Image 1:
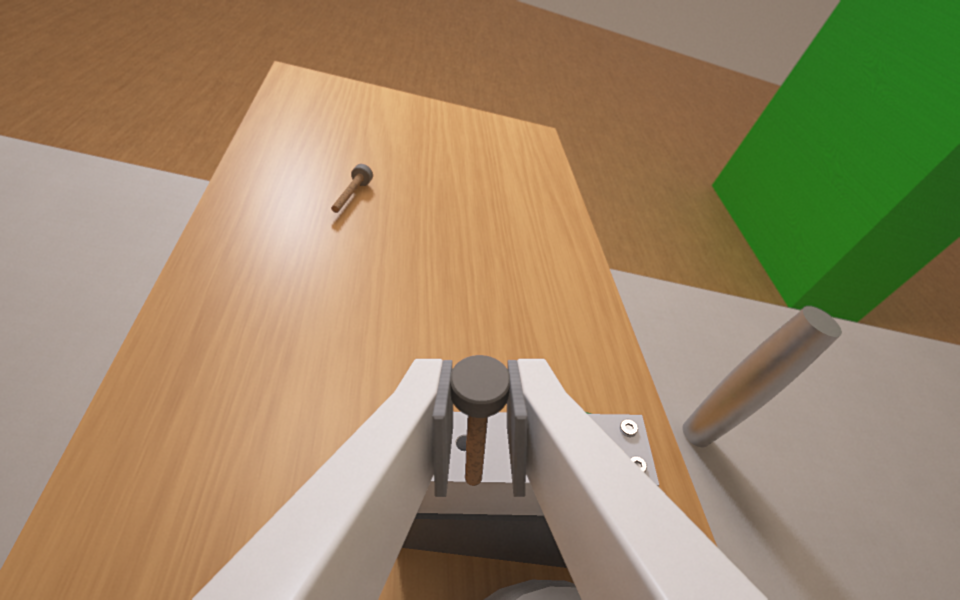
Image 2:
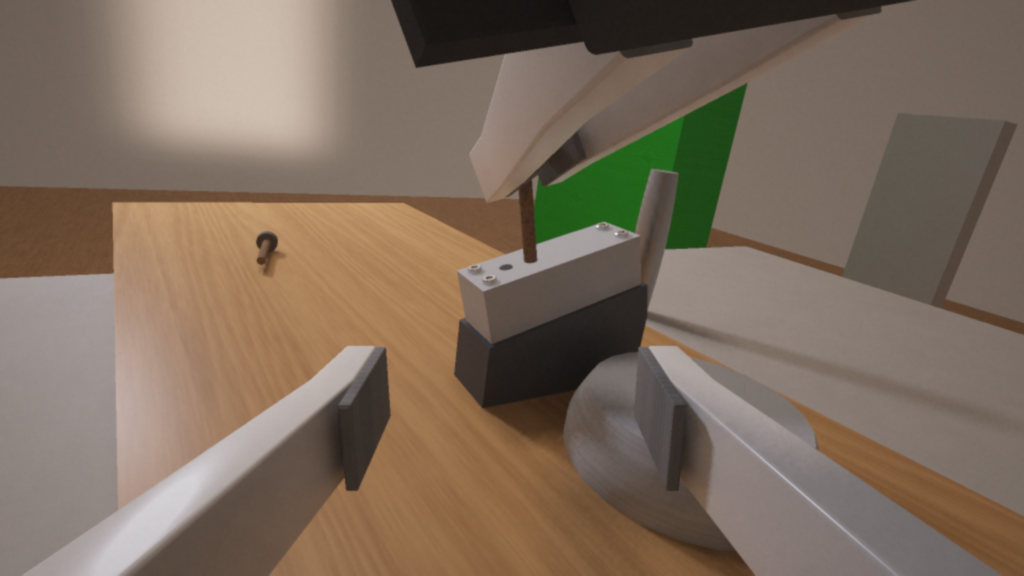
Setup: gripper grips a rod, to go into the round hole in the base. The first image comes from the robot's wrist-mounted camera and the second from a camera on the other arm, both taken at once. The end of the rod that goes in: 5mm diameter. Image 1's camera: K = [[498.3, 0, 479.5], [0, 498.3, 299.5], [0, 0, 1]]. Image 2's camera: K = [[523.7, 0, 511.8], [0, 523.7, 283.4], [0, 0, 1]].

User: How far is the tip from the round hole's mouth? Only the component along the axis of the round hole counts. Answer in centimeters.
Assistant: 0.6 cm
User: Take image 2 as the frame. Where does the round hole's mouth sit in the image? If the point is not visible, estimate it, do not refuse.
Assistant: (506, 267)
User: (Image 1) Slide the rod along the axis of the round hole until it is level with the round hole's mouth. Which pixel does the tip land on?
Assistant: (473, 487)
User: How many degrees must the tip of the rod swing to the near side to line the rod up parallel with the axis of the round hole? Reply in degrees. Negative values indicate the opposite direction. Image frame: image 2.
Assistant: -1
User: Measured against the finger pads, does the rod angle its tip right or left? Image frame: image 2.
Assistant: Left
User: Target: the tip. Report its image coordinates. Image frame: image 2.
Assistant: (530, 260)
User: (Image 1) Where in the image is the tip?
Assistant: (473, 477)
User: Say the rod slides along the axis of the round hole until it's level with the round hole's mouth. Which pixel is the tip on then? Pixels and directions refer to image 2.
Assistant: (532, 276)
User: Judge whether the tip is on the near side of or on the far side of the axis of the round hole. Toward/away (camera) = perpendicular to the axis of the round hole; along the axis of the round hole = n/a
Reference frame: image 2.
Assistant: Near side
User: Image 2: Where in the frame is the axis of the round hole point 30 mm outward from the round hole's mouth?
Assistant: (496, 193)
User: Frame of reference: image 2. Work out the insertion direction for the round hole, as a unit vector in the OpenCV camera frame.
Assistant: [0.12, 0.89, 0.44]
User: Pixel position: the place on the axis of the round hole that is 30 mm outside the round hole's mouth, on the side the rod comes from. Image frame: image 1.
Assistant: (462, 385)
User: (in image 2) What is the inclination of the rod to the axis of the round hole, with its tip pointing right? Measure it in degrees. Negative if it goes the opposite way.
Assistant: -2
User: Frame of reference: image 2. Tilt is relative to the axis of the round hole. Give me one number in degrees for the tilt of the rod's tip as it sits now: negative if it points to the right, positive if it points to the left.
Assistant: +2°
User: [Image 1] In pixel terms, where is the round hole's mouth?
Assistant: (464, 442)
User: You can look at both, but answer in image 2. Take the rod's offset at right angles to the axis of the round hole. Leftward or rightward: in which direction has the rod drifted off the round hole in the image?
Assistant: Rightward
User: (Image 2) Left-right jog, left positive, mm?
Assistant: 9 mm
